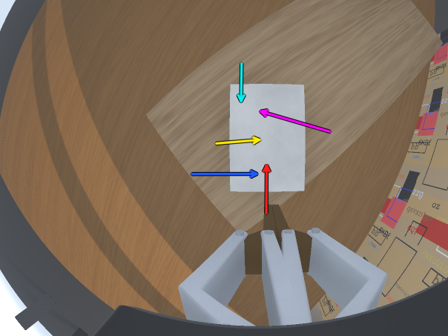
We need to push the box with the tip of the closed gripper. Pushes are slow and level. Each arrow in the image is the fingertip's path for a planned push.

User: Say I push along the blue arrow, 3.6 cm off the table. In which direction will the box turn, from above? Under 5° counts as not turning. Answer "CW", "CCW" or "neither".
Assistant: CCW
